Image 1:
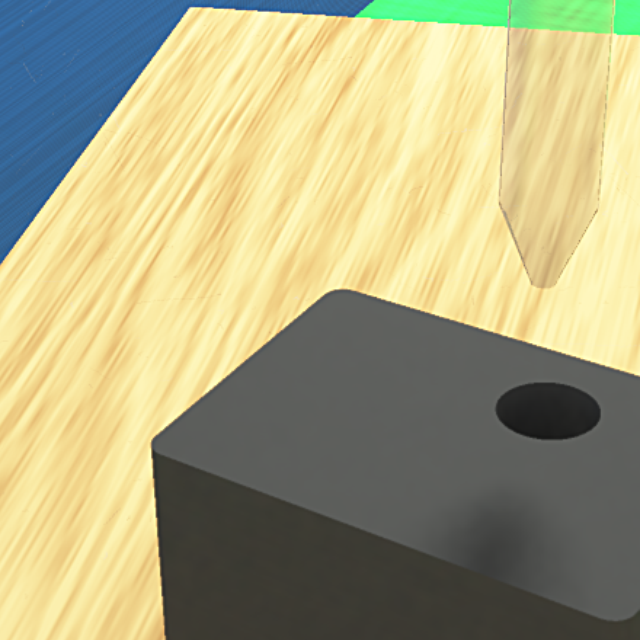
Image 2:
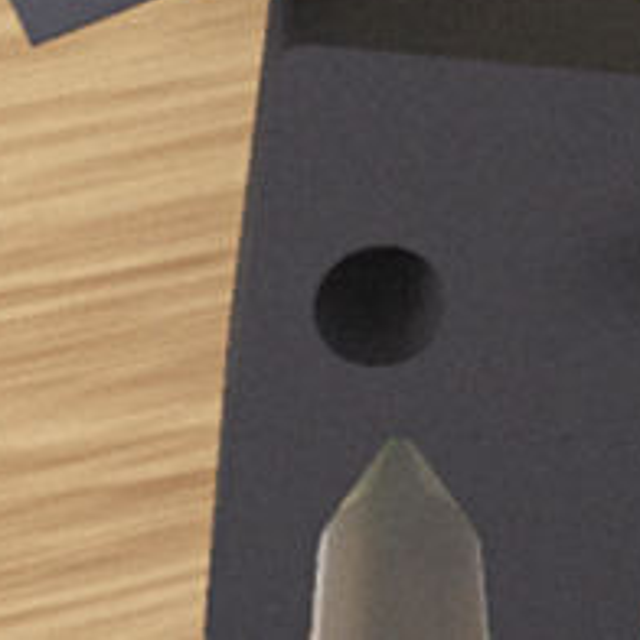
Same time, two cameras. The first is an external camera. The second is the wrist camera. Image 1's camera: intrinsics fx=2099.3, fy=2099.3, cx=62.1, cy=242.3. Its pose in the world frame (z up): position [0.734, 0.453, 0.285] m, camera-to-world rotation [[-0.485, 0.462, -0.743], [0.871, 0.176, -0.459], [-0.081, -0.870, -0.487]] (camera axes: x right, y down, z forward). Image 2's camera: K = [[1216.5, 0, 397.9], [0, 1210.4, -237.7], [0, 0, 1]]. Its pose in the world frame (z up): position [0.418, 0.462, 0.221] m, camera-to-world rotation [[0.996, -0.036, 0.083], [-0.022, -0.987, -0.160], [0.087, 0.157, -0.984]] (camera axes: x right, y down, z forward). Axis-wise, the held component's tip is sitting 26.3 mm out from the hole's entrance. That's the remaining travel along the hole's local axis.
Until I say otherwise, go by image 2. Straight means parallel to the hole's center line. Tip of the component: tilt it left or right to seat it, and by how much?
Left by 5°
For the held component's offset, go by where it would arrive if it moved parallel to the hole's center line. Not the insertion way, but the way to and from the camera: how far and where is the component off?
2 mm too far from the camera
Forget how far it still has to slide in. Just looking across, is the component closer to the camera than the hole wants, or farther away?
farther away
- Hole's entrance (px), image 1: (547, 410)
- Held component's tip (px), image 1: (543, 283)
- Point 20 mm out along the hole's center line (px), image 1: (551, 315)
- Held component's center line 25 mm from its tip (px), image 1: (552, 149)
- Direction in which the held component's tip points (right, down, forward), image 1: [0.04, 0.91, 0.42]
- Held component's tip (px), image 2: (399, 454)
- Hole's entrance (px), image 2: (380, 306)
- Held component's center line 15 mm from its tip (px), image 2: (399, 558)
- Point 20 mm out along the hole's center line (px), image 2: (392, 405)
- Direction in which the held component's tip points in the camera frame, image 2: [0.00, -0.16, 0.99]
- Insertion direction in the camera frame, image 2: [-0.09, -0.16, 0.98]
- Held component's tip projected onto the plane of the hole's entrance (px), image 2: (382, 317)
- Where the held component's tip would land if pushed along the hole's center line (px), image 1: (538, 409)
